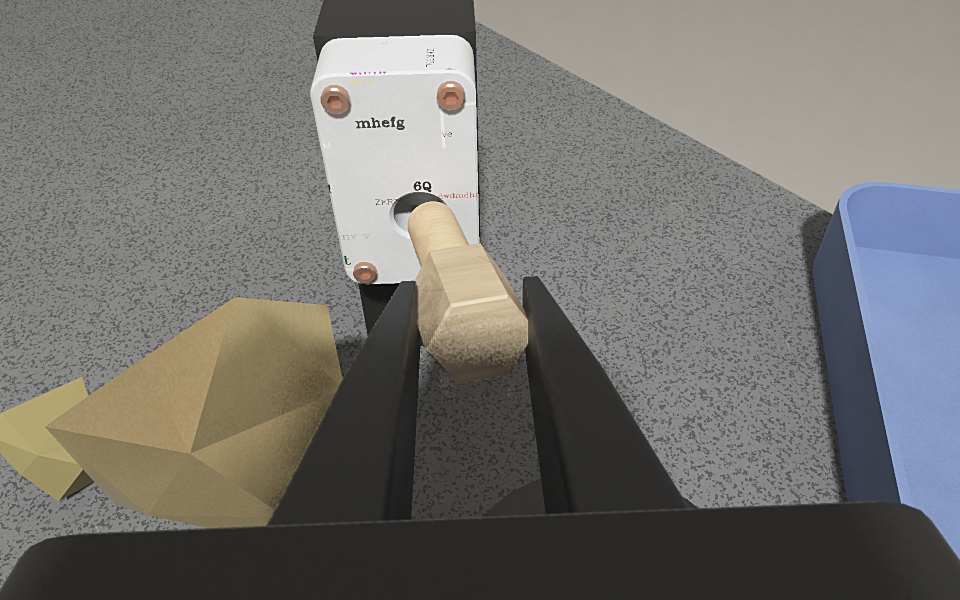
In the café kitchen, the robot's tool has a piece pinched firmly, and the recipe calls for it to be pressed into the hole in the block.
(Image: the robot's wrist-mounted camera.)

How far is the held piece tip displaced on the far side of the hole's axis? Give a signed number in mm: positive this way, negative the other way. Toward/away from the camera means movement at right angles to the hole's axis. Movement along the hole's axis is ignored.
0

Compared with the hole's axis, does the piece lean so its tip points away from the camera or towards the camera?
away

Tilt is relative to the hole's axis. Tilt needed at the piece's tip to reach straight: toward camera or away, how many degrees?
Toward, 14°

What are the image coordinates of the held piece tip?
[431, 224]

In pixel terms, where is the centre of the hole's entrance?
[420, 216]

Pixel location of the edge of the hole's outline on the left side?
[393, 215]

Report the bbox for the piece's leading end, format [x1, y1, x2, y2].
[407, 201, 455, 246]

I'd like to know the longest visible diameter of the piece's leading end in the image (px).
49

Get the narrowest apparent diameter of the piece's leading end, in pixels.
44

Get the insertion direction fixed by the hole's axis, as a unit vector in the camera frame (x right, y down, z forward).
[-0.04, -0.70, 0.72]

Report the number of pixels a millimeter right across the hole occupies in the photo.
4.0

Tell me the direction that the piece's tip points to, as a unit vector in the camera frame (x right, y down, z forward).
[-0.23, -0.50, 0.83]

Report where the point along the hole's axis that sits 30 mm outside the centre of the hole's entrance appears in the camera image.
[416, 300]

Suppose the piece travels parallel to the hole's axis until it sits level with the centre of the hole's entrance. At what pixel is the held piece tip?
[431, 216]

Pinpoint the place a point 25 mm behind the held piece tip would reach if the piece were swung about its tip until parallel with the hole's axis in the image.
[430, 293]
